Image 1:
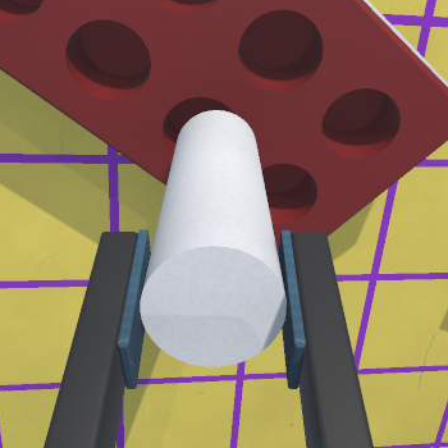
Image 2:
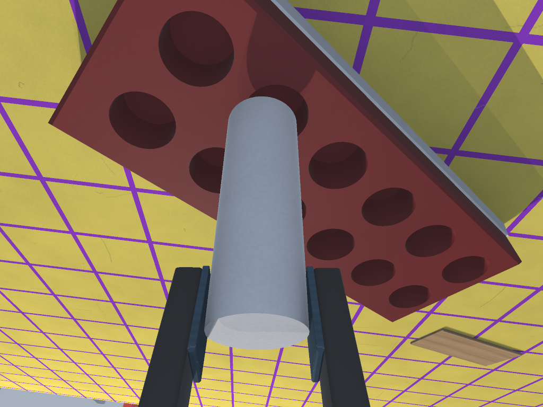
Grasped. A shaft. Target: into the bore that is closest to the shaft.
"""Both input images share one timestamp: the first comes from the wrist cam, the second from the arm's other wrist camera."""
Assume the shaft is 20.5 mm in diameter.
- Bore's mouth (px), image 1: (201, 133)
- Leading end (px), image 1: (216, 148)
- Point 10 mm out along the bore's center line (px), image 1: (199, 151)
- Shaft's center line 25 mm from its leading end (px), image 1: (215, 191)
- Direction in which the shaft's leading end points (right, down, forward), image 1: [-0.02, -0.35, 0.94]
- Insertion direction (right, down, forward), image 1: [-0.02, -0.49, 0.87]
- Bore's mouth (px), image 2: (275, 115)
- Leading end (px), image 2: (262, 125)
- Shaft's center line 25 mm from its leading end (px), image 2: (260, 188)
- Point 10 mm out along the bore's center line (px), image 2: (276, 133)
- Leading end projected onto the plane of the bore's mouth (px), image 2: (262, 113)
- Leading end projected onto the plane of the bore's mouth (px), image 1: (216, 135)
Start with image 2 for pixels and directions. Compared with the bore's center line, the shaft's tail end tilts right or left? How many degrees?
0.4 degrees left
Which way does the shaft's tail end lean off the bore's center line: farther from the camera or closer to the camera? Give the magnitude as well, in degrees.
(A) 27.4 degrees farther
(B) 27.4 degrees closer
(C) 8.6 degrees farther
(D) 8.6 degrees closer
C
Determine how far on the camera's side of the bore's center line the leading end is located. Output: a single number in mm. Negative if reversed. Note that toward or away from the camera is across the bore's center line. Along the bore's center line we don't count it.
0.8
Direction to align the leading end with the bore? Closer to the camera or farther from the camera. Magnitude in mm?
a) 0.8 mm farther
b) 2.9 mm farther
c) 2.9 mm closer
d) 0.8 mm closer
a
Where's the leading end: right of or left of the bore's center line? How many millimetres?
4.1 mm left
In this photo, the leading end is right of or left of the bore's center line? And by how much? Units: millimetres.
4.1 mm left
